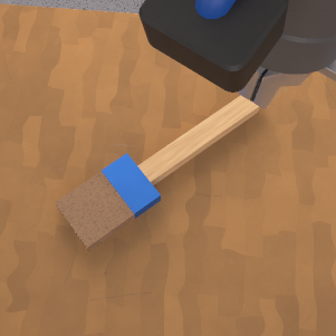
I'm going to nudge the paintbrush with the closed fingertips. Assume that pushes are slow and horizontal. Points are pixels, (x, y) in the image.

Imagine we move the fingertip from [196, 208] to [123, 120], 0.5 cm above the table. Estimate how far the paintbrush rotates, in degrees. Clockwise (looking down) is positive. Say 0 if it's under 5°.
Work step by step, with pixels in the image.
In the image, it goes mostly up.
The center of mass is at [149, 173].
The push's line passes right of the center of mass.
Pushing up, right of the center of mass, turns it counterclockwise.
Answer: -38
